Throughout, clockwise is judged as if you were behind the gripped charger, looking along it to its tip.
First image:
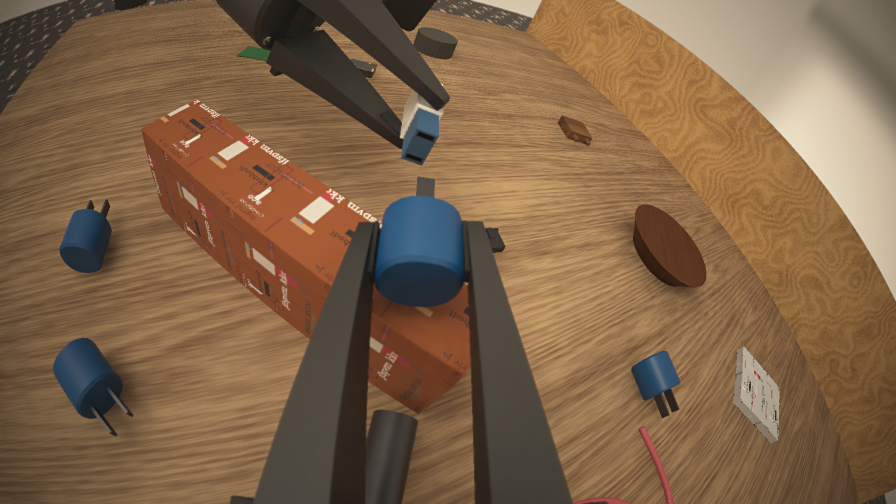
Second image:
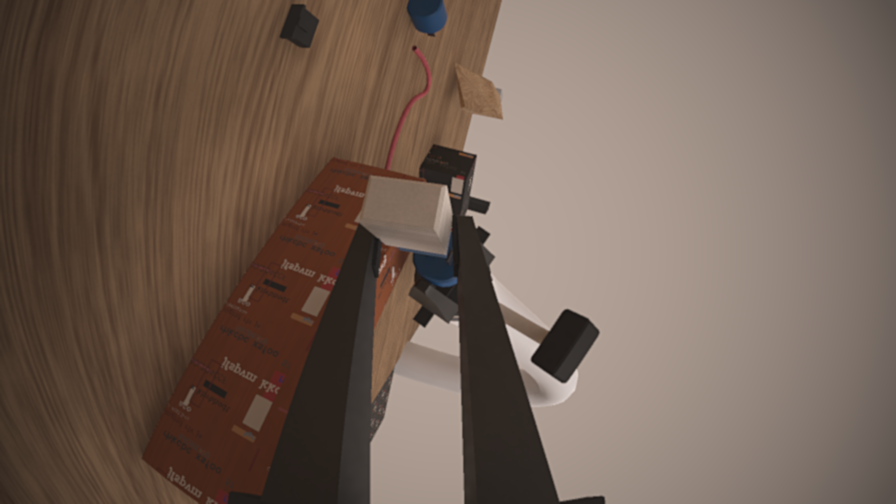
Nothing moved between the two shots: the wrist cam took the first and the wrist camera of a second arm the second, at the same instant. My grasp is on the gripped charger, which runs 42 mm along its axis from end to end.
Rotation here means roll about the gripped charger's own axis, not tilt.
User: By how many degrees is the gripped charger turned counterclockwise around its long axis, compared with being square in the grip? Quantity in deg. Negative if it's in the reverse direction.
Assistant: -12.0

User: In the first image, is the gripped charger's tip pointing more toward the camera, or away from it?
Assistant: away
